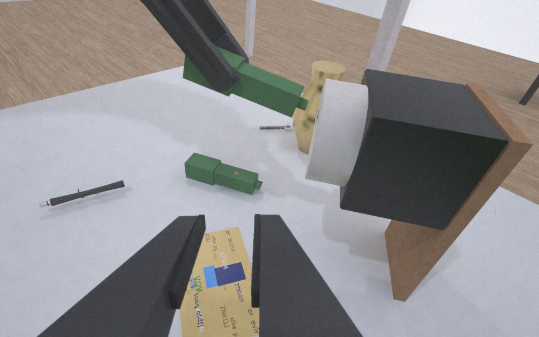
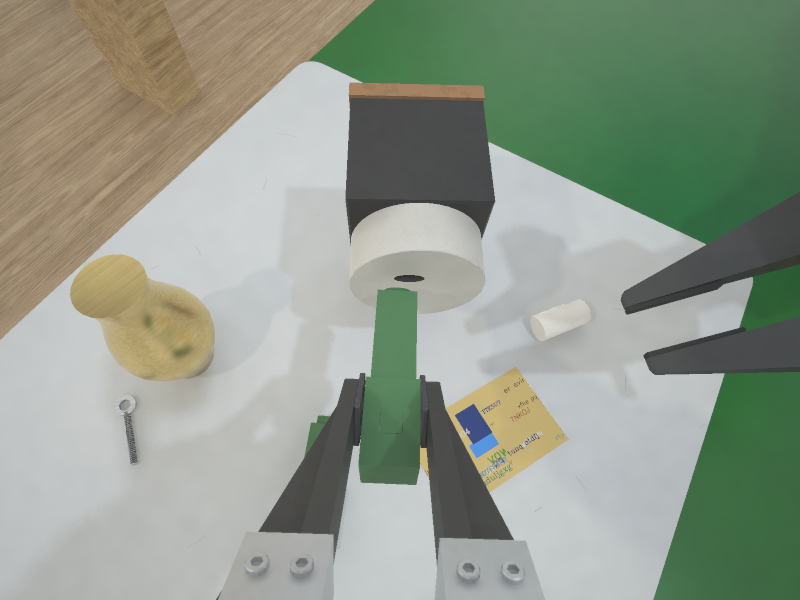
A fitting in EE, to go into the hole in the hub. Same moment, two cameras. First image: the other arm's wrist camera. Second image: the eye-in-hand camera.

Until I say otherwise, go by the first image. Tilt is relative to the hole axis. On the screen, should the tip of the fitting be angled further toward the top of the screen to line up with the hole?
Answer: Yes
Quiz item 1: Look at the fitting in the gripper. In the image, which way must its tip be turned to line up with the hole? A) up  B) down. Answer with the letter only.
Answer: A
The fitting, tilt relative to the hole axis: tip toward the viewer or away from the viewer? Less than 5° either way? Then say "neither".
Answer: neither
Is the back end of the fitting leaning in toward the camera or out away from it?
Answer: toward
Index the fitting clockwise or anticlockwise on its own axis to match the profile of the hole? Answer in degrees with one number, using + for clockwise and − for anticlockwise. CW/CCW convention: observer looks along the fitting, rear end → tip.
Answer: 0.4
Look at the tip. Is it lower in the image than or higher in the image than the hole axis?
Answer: higher
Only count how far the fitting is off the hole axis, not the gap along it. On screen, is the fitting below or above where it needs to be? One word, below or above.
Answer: above
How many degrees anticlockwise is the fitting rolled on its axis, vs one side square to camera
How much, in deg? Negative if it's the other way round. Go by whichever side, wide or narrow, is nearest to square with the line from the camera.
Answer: -26.1
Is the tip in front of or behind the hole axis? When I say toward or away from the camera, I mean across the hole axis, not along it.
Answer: behind
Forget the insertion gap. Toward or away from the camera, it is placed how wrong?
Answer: Too far away from the camera
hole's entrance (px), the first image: (317, 116)
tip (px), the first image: (306, 105)
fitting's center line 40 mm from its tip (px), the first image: (244, 80)
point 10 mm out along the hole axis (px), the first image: (300, 113)
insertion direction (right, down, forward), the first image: [0.98, 0.20, -0.09]
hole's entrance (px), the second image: (409, 278)
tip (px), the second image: (397, 290)
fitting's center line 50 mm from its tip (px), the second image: (392, 403)
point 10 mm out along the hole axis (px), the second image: (409, 299)
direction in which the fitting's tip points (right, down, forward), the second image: [0.03, -0.80, 0.60]
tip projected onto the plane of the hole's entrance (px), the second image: (397, 275)
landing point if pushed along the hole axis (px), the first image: (319, 107)
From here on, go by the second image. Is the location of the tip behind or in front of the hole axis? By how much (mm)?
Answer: in front, 3 mm
